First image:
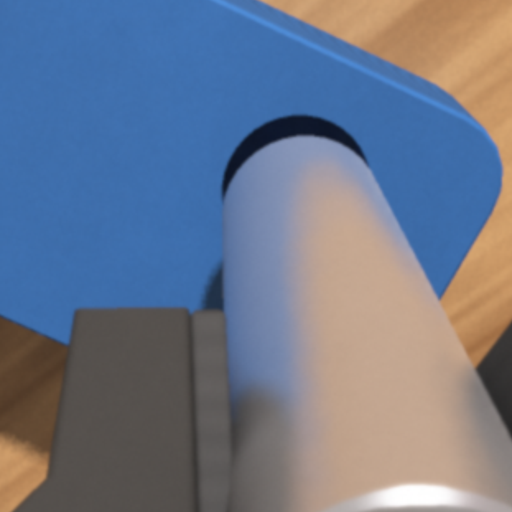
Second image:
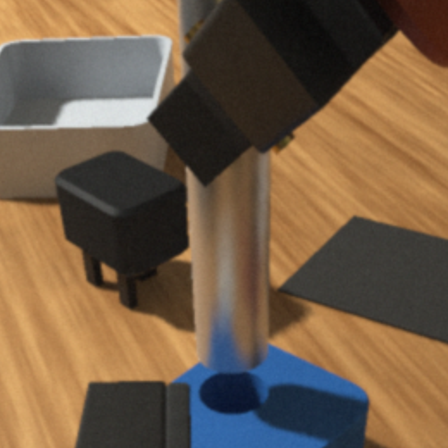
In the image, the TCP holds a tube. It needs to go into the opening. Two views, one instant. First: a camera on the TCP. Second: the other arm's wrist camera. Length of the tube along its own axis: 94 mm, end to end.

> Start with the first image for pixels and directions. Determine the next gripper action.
It's lined up and straight, so slide it straight in.
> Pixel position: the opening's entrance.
(295, 190)
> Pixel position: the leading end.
(301, 216)
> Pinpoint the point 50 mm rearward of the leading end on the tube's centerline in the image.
(337, 361)
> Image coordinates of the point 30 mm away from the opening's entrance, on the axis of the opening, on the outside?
(308, 253)
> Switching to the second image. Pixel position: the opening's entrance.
(233, 391)
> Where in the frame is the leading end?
(232, 351)
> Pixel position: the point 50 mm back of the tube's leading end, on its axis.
(228, 171)
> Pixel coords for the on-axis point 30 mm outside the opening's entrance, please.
(231, 300)
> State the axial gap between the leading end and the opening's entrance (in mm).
14.0 mm
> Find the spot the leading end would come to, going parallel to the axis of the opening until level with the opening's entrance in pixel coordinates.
(233, 391)
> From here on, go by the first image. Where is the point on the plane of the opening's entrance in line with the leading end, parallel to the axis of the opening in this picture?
(295, 190)
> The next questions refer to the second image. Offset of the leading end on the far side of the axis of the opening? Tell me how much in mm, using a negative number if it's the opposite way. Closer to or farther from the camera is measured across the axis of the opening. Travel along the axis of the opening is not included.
0.0
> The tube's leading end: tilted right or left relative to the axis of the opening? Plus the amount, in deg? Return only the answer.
0°
